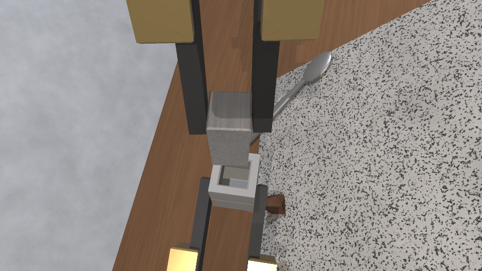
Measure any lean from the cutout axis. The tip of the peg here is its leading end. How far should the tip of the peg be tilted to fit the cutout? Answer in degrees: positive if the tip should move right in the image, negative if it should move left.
+2°

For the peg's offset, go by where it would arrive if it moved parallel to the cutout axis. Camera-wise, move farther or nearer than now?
Farther

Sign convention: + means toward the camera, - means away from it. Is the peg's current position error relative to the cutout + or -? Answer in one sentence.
The error is +.

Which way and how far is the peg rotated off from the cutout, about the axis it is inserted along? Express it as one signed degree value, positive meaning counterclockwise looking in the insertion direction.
+7°

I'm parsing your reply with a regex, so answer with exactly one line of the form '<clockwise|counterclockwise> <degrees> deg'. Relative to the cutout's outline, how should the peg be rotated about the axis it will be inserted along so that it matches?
clockwise 7 deg

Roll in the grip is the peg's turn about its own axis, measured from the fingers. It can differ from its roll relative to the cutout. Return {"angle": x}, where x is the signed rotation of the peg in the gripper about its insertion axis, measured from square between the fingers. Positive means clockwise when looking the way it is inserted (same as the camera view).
{"angle": 4}

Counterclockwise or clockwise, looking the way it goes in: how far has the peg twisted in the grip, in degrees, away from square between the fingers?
clockwise, 4 degrees

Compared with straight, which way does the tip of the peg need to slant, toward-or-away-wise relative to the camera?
Toward the camera

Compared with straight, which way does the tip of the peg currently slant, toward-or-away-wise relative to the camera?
Away from the camera

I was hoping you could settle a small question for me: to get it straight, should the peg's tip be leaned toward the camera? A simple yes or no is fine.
Yes
